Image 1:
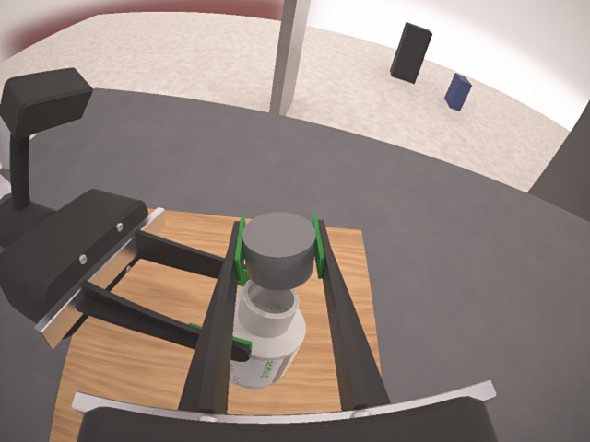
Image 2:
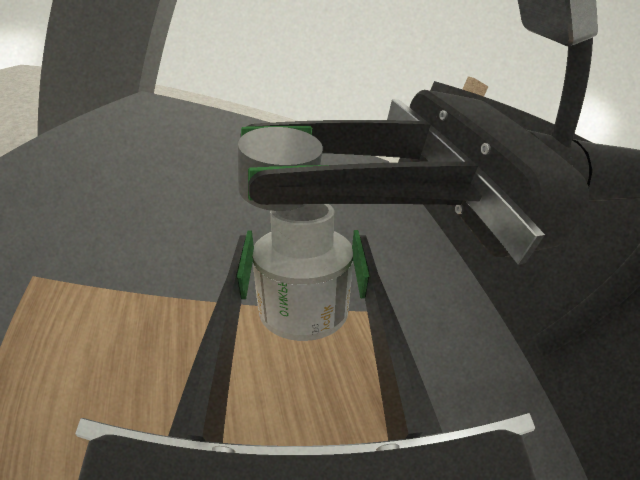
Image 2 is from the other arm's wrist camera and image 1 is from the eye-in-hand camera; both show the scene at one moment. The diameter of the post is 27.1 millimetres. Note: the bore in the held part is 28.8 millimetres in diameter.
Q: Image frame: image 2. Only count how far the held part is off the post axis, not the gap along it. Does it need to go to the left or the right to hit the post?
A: right

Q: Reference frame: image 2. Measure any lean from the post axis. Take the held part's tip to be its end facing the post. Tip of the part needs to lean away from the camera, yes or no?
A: No

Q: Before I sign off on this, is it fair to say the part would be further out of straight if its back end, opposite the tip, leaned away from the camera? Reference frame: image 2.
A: No

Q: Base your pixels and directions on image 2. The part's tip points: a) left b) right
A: a
